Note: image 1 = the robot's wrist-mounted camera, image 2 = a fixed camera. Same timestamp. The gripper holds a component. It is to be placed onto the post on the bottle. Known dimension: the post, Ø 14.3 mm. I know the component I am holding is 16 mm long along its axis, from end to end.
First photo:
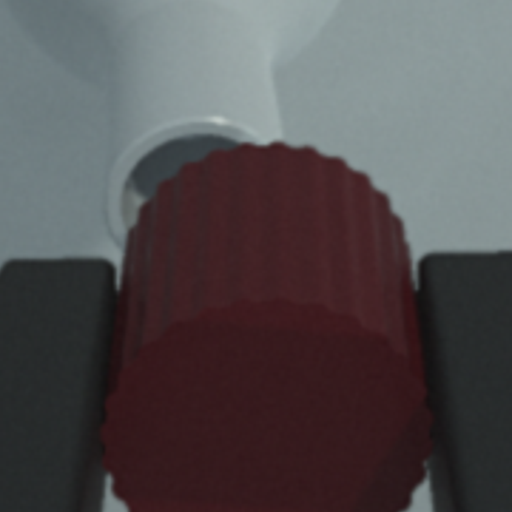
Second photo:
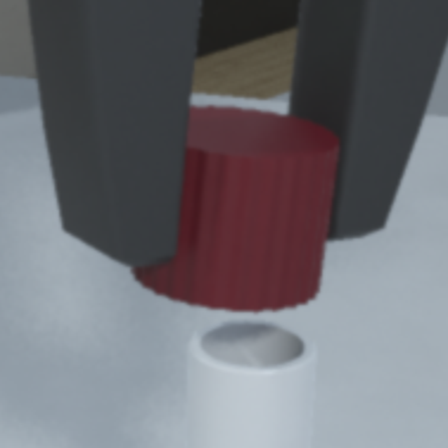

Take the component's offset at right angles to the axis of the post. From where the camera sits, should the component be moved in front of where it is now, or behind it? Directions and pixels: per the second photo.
behind
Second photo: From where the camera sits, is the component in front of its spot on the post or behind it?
in front
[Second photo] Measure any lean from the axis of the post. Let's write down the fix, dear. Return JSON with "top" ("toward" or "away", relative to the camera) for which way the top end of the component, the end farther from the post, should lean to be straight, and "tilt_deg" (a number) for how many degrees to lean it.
{"top": "toward", "tilt_deg": 3}
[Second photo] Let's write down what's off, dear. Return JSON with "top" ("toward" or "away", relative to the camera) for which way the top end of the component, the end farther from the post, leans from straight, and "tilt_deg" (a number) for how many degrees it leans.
{"top": "away", "tilt_deg": 3}
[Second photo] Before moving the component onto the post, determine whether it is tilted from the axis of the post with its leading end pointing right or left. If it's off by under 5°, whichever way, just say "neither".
neither
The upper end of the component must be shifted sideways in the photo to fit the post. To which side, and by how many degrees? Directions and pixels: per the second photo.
Left, 4°
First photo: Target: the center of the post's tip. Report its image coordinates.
(198, 202)
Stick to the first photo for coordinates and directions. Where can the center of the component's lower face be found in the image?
(267, 268)
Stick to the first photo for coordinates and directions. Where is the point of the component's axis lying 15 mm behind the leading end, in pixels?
(267, 425)
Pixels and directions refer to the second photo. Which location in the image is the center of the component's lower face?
(225, 278)
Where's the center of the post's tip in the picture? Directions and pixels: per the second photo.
(252, 344)
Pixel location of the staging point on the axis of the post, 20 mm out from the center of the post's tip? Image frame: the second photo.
(261, 172)
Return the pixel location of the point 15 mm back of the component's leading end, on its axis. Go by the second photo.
(240, 143)
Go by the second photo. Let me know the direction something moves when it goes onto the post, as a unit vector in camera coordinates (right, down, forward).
[-0.03, 0.89, 0.45]
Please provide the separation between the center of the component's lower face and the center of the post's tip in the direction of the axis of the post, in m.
0.0089 m
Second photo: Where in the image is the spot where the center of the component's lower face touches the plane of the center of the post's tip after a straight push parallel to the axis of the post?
(222, 354)
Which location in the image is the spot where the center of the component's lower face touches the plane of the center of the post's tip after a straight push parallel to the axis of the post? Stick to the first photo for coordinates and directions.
(256, 193)
